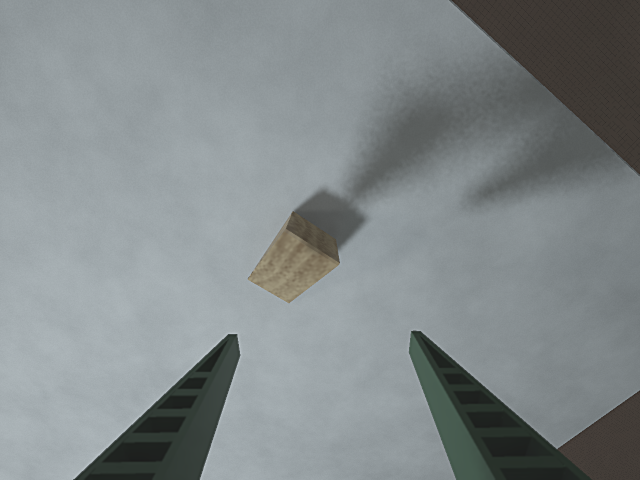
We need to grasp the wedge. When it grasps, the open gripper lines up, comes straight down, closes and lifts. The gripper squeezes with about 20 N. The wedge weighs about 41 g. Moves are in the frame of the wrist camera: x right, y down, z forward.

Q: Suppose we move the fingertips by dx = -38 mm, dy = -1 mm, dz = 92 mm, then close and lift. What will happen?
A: A finger catches its edge, and pushes it aside.

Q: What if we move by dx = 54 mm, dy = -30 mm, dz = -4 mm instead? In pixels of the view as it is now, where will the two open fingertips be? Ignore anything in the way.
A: (365, 276) and (542, 272)

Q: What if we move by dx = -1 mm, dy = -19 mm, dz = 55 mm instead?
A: (263, 280) and (379, 278)

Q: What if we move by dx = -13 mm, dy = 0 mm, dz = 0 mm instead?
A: (209, 344) and (380, 341)

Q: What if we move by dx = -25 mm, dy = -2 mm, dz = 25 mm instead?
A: (206, 322) and (346, 319)

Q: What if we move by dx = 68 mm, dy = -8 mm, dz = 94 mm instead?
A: (361, 287) and (456, 285)

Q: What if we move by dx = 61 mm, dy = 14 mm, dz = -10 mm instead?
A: (384, 389) and (572, 386)

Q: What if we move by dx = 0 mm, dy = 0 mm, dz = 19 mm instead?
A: (250, 330) and (397, 327)

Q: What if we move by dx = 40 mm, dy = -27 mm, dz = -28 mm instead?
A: (335, 297) and (562, 293)
